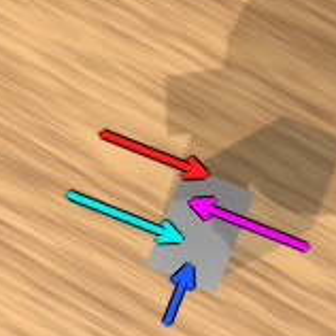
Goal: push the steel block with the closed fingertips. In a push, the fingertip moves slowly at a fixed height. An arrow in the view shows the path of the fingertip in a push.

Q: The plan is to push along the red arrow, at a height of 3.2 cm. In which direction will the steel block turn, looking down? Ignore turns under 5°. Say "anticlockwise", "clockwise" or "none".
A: clockwise
